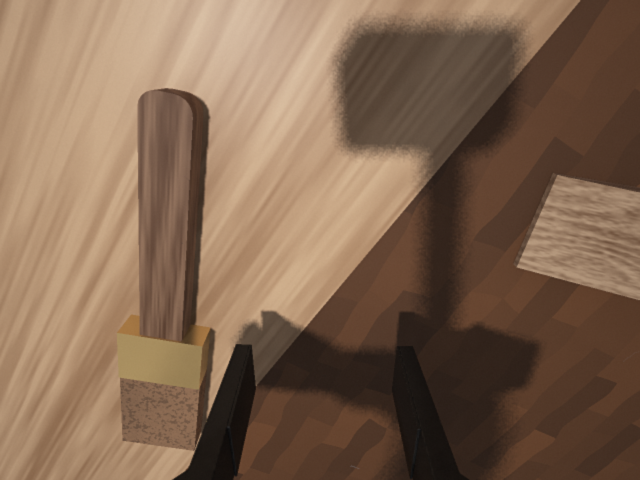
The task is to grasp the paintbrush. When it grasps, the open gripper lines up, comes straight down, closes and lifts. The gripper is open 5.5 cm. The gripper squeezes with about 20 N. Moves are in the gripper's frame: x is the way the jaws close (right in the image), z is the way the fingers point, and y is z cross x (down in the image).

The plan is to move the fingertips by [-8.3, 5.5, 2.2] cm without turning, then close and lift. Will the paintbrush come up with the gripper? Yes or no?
Yes

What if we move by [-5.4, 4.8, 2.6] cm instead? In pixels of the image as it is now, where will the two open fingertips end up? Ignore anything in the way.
[164, 401] and [271, 402]

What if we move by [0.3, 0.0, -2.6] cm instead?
[250, 425] and [417, 427]

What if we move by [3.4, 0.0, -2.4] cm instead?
[343, 421] and [509, 423]

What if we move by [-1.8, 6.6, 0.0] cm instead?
[227, 473] and [344, 475]
